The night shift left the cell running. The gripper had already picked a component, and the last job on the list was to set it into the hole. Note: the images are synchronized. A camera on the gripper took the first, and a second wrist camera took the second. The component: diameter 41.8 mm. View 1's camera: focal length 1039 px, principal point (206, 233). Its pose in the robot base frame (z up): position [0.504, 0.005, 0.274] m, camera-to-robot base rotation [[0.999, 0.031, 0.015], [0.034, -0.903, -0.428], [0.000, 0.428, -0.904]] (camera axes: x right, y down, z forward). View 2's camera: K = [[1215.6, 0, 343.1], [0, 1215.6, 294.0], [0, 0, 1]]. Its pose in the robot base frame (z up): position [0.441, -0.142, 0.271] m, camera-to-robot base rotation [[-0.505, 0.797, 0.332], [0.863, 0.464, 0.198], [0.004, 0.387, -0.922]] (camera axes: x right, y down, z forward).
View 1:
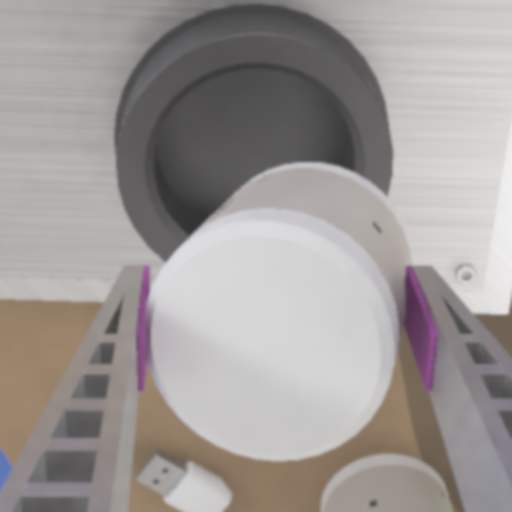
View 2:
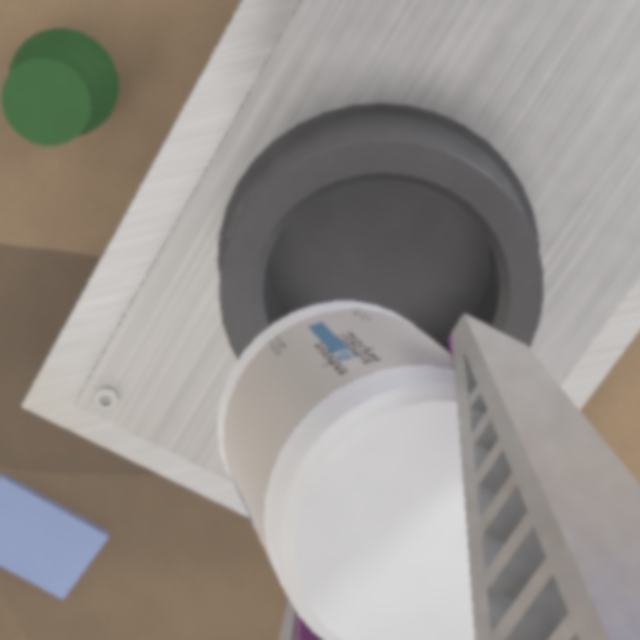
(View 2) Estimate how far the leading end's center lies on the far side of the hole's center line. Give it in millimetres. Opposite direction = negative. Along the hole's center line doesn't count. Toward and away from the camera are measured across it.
6.4

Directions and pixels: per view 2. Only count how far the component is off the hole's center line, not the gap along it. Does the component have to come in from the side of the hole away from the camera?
Yes

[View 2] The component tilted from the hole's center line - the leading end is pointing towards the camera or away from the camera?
away

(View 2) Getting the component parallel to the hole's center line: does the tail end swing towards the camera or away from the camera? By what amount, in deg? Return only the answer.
away, 8 deg

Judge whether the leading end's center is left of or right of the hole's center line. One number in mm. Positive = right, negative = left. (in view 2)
-9.7
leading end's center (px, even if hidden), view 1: (312, 260)
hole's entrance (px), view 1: (254, 169)
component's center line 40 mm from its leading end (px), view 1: (274, 327)
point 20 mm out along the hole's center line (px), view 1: (258, 204)
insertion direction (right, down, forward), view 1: [0.00, -0.43, 0.90]
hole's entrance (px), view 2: (381, 297)
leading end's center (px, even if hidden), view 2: (333, 414)
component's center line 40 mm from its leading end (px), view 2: (405, 504)
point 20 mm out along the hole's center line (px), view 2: (385, 338)
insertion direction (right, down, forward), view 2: [0.00, -0.39, 0.92]
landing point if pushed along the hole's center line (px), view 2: (334, 327)
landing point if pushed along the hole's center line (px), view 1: (298, 190)

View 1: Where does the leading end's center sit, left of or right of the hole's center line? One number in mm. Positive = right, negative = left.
9.4
